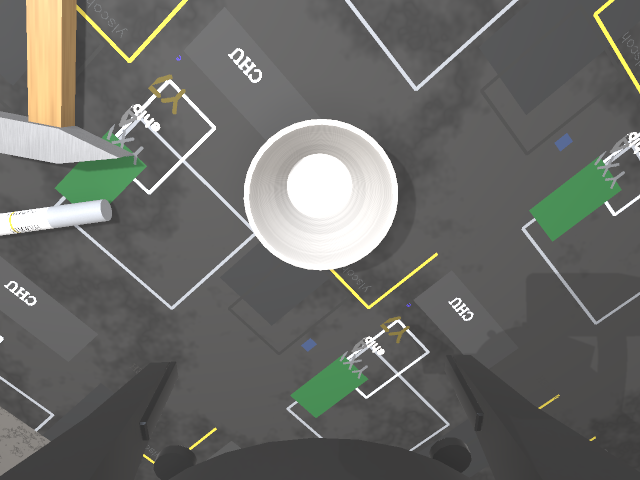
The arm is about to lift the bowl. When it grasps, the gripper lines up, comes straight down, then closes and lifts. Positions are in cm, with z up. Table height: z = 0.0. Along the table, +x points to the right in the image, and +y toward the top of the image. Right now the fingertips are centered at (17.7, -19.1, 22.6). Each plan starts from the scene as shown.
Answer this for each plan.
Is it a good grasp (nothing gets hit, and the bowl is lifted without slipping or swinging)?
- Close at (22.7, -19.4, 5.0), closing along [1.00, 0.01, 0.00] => No.
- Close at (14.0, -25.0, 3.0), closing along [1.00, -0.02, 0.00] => No.
